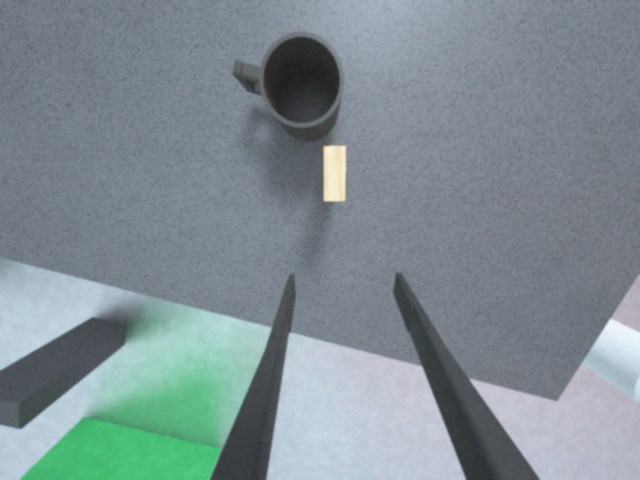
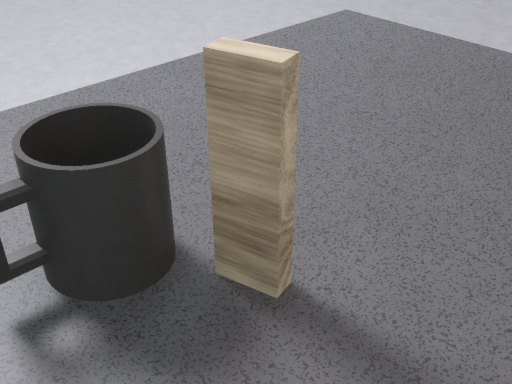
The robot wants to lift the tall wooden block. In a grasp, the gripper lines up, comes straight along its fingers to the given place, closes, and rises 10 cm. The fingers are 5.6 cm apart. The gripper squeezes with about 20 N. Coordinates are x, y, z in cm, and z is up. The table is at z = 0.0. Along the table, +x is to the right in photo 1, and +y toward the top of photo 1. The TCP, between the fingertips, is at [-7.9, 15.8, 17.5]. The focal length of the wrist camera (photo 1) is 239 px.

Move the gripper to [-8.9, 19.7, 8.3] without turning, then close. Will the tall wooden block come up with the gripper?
Yes

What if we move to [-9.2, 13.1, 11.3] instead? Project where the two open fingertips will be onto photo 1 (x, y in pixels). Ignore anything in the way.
[289, 281] and [355, 280]

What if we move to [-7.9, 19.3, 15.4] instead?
[297, 217] and [389, 215]

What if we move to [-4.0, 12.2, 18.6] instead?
[365, 352] and [468, 351]

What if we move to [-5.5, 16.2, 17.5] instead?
[337, 277] and [438, 276]

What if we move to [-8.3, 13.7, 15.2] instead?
[293, 297] and [376, 296]

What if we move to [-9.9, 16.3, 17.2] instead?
[260, 272] and [358, 271]

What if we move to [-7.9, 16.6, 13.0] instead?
[302, 248] and [378, 247]

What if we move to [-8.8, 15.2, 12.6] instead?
[292, 263] and [364, 262]
